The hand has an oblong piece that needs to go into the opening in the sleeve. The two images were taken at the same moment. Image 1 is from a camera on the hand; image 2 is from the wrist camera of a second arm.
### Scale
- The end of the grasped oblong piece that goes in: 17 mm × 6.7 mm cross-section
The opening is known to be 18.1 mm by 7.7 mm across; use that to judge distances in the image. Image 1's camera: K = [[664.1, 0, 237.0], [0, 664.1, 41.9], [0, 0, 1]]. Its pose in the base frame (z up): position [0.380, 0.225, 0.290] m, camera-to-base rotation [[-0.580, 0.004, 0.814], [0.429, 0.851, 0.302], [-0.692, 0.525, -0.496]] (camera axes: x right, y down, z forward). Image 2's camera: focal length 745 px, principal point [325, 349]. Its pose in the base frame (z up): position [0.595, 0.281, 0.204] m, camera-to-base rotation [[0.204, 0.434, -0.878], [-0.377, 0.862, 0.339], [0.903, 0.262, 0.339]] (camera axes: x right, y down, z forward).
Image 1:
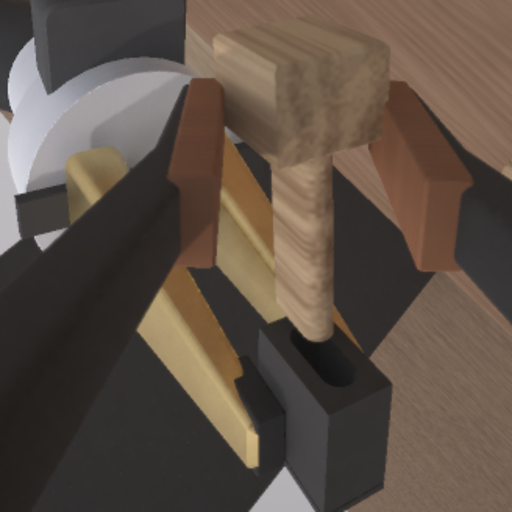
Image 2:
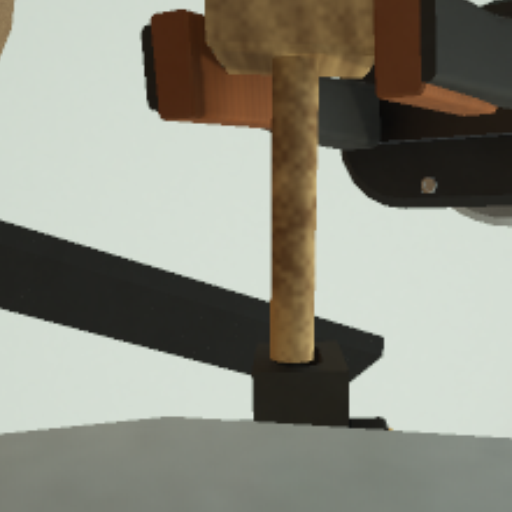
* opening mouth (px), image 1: [322, 354]
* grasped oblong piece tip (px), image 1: [303, 314]
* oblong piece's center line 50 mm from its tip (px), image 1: [299, 101]
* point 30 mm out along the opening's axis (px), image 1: [327, 228]
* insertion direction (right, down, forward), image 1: [0.01, 0.95, 0.32]
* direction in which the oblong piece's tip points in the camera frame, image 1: [0.05, 0.95, 0.31]
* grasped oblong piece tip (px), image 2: [292, 350]
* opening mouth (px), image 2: [298, 355]
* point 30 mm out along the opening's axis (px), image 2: [294, 178]
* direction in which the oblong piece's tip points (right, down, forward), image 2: [-0.02, 0.98, 0.22]
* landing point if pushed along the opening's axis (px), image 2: [292, 366]
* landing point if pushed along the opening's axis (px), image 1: [303, 324]
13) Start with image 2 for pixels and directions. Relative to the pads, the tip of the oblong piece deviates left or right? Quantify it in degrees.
left, 4 degrees
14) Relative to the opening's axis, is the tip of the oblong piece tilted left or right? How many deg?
left, 2 degrees
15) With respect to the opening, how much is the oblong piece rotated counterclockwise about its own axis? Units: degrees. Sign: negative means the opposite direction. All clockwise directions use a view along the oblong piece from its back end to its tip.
-1
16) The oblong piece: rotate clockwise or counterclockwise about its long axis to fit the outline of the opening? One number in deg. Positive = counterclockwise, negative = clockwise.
1
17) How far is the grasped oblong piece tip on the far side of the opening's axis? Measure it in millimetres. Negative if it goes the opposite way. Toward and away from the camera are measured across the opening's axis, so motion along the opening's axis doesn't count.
-8.8
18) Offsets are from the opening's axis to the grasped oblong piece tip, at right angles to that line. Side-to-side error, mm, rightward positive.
-1.1 mm
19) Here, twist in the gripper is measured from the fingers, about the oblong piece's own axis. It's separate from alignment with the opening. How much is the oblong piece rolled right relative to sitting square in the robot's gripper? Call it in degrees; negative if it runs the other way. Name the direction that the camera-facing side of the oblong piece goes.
28
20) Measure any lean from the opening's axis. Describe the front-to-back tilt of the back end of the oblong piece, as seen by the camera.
Leaning toward the camera
